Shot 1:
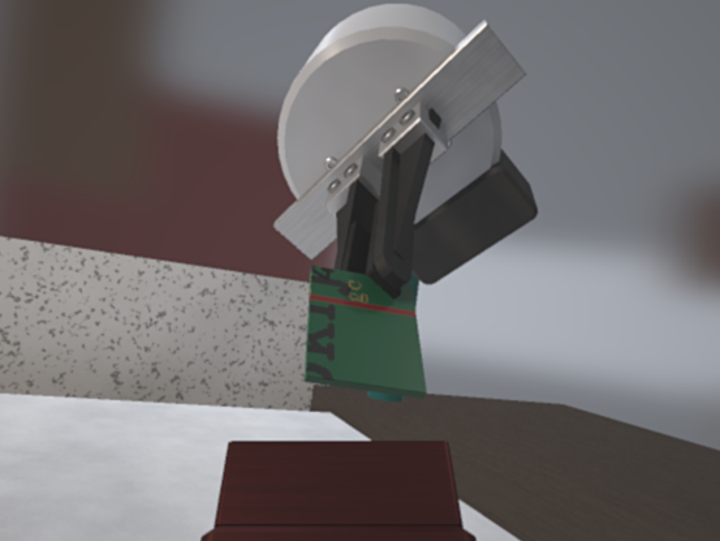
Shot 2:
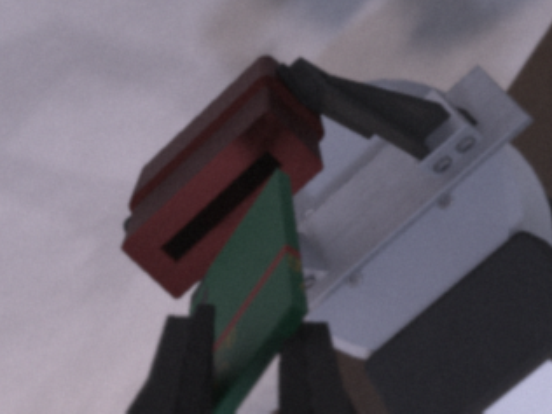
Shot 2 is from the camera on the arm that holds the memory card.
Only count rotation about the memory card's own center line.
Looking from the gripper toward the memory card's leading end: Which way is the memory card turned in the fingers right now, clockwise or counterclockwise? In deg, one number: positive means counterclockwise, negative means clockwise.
-31
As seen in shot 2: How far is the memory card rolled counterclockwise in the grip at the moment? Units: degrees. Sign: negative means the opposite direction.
-31
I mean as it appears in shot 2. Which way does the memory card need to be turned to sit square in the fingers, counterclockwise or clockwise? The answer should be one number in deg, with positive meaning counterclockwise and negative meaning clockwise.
31
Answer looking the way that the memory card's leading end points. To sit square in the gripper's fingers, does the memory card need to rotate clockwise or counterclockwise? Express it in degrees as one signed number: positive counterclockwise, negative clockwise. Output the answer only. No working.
31
